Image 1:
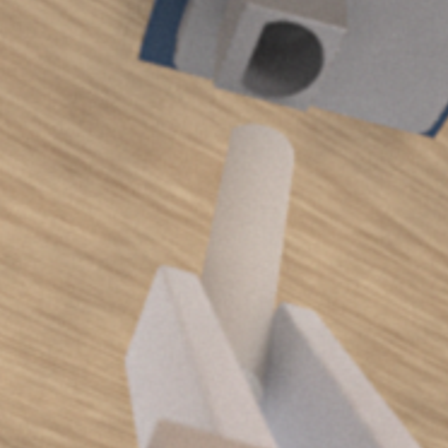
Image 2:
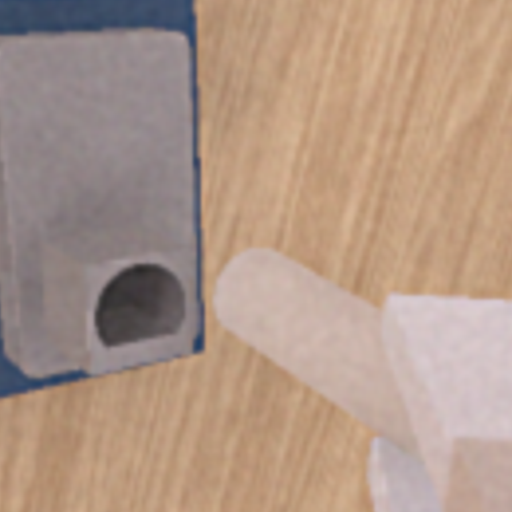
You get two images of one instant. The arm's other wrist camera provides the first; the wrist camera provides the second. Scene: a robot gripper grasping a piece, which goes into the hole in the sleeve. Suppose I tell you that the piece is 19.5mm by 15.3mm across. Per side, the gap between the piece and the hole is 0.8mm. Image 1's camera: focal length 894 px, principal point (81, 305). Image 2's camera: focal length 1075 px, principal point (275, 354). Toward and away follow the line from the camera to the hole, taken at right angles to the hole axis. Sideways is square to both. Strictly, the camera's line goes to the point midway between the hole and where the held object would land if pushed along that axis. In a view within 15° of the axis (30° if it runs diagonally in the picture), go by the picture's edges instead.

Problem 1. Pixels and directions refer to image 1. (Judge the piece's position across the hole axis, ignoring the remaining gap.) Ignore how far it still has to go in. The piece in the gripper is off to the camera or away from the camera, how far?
Away from the camera, 22 mm.
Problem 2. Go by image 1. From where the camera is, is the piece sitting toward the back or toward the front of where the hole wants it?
back
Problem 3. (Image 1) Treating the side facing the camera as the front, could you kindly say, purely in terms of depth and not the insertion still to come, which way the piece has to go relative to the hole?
Toward the front
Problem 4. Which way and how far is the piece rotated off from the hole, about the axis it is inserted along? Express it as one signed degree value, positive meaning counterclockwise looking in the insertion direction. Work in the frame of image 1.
+17.9°
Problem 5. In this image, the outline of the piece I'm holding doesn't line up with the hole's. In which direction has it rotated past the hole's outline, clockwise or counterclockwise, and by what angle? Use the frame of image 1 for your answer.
Counterclockwise, 17.9°.
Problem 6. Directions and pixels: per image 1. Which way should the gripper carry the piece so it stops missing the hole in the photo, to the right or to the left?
It should carry it to the right.
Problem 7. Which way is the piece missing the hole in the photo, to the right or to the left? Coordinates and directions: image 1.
It's missing it to the left.
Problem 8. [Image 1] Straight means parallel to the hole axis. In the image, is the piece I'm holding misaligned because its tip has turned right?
Yes
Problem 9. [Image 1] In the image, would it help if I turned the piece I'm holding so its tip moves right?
No
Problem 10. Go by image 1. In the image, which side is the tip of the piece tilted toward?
Right
